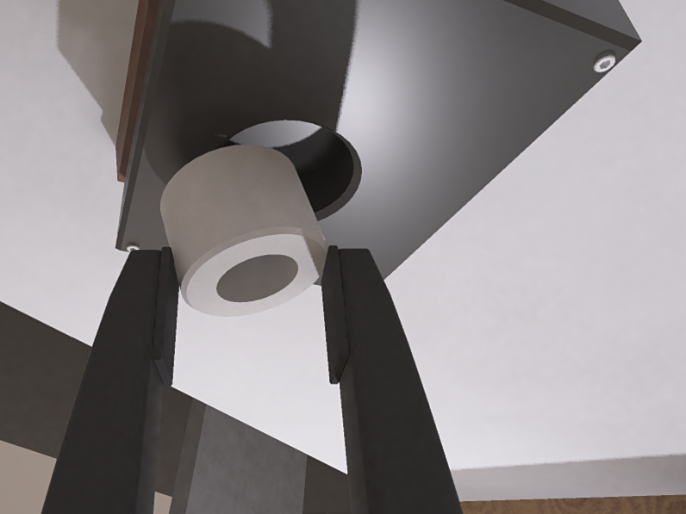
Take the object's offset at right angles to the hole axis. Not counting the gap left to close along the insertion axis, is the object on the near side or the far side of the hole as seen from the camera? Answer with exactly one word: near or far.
near
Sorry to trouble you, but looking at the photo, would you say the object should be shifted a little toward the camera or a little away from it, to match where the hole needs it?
away
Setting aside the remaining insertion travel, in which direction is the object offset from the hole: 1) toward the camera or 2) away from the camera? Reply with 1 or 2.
1
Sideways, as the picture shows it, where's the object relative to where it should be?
Too far left
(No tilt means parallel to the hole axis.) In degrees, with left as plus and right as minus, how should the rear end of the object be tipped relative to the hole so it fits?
+15°
